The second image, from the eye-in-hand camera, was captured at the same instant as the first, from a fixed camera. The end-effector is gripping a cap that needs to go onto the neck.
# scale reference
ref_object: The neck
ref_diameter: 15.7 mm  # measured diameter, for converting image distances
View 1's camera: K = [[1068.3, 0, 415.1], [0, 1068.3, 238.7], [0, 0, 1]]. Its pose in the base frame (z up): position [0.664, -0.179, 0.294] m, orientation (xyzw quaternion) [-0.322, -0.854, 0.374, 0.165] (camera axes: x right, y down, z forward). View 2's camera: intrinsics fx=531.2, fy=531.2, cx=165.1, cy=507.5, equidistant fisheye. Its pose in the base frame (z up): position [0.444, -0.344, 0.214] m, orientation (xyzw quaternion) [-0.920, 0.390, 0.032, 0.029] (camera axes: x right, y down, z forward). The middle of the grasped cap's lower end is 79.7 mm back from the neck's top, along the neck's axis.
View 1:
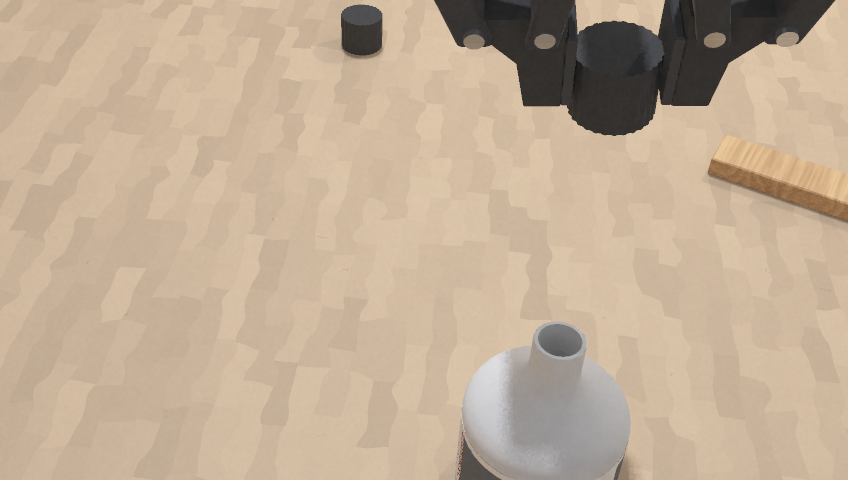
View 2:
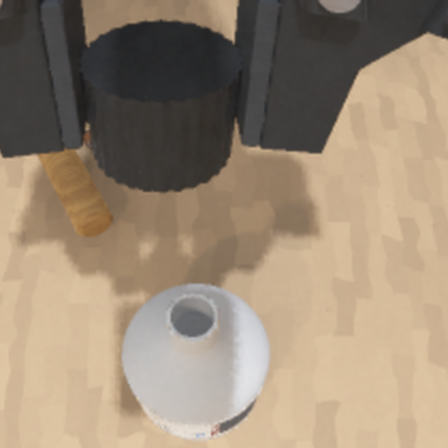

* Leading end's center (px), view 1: (610, 106)
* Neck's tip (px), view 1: (560, 340)
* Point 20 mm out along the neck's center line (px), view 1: (569, 290)
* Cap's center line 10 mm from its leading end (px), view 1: (614, 73)
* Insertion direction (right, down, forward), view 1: [-0.04, 0.75, 0.67]
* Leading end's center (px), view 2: (162, 144)
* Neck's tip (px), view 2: (192, 316)
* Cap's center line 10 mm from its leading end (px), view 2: (161, 97)
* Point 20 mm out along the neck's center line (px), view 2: (189, 287)
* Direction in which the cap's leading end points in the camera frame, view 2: [0.00, 0.13, 0.99]
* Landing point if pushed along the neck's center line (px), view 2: (186, 325)
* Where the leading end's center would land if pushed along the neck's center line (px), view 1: (566, 333)
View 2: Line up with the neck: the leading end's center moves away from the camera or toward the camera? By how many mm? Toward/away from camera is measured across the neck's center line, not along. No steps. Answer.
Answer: 2 mm away
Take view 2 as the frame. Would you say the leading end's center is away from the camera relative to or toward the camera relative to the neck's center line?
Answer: Toward
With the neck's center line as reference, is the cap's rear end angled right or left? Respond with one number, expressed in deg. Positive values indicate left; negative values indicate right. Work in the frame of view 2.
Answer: -5
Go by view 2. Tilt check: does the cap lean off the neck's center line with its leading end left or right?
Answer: Left
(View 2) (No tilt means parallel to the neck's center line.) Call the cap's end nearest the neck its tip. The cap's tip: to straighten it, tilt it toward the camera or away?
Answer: Away, by 5°.
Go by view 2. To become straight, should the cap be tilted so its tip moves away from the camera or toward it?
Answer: It should be tilted so its tip moves away from the camera.
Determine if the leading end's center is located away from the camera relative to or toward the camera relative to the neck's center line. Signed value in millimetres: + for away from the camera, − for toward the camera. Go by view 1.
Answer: 3
